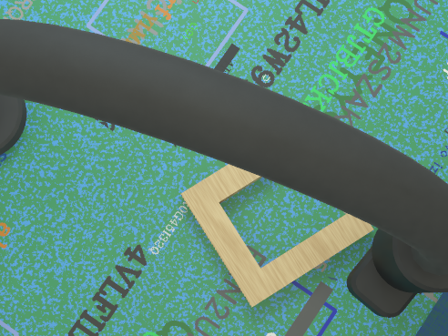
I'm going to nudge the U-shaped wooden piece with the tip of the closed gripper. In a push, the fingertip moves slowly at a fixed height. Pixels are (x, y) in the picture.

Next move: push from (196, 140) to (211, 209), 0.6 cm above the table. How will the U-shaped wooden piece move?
It slides, and turns counterclockwise by about 15° (seen from above).
